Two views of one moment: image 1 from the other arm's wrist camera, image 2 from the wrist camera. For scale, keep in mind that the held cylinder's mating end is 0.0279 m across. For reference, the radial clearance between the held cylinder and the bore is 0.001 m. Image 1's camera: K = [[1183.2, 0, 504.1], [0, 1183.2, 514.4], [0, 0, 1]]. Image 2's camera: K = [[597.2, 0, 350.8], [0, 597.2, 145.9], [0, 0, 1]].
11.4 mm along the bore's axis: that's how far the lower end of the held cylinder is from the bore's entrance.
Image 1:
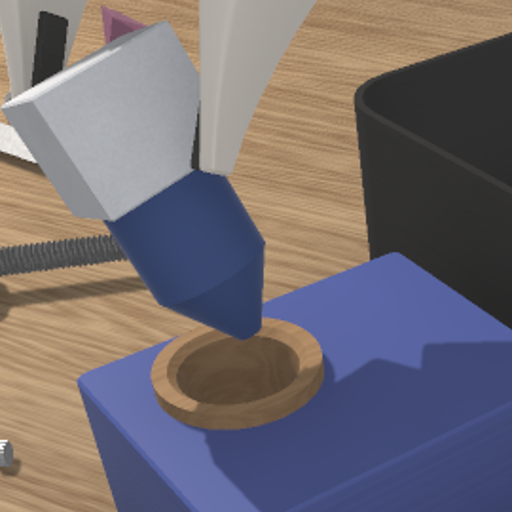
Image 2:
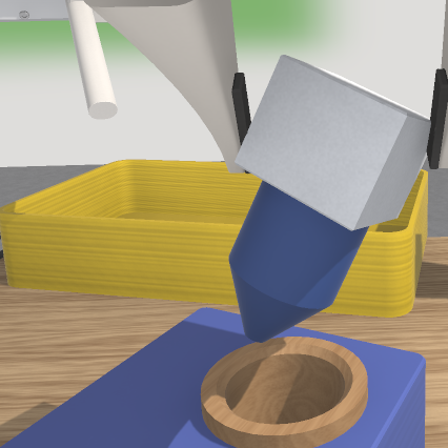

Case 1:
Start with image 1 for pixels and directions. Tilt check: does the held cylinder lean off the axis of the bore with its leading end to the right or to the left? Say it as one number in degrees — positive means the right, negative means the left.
21
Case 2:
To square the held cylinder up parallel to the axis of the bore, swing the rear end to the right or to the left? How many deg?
right, 21 deg
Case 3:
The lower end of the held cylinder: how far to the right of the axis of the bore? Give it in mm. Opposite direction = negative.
4
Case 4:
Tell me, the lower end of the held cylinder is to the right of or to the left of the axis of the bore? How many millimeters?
right, 4 mm
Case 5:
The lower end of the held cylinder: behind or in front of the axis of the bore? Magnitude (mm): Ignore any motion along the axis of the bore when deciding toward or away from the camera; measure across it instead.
in front, 6 mm
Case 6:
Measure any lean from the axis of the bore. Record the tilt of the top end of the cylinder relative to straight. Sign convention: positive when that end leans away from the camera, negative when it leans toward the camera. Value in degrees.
15°
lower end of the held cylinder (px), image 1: [250, 333]
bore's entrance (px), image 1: [237, 363]
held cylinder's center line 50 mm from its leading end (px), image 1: [125, 136]
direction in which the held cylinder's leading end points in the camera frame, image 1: [0.42, 0.76, 0.49]
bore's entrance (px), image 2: [285, 379]
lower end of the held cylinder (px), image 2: [255, 335]
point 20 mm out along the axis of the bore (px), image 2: [282, 305]
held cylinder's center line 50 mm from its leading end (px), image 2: [338, 153]
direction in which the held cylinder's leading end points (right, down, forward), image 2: [-0.42, 0.90, 0.13]
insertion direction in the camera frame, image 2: [0.02, 0.98, 0.21]
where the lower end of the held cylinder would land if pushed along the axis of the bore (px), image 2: [257, 376]
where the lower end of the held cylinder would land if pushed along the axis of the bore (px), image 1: [257, 373]
